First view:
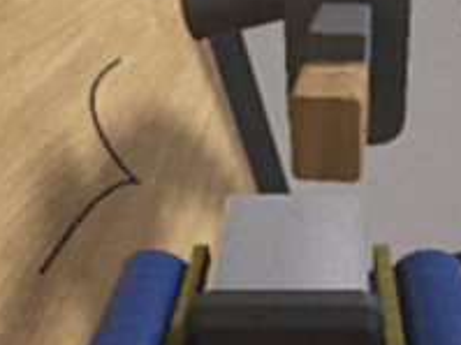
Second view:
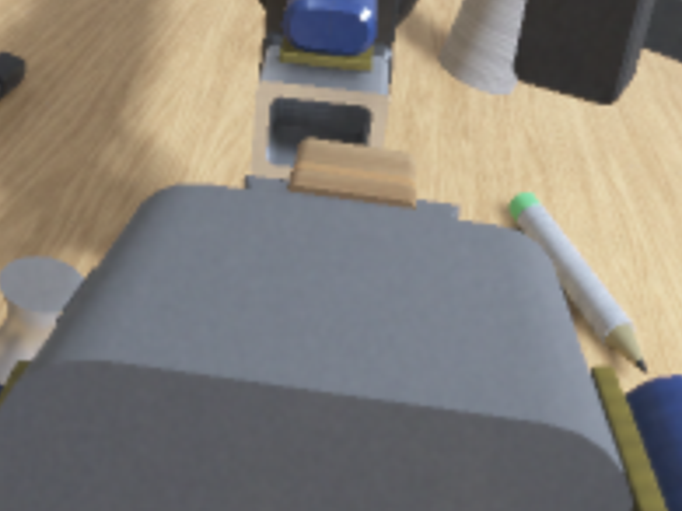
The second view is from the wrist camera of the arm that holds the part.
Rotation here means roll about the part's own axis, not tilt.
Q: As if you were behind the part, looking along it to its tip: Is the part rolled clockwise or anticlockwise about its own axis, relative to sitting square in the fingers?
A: clockwise

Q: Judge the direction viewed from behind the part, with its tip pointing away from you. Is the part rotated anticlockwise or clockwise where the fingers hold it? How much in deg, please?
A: 7 degrees clockwise
